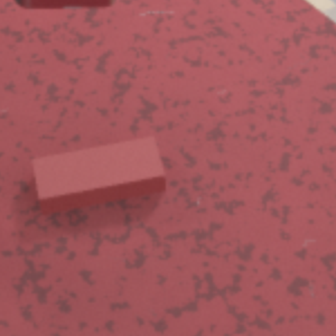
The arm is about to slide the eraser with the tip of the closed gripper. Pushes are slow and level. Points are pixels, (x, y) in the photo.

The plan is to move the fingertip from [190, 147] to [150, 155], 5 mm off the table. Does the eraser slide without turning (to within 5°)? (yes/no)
yes
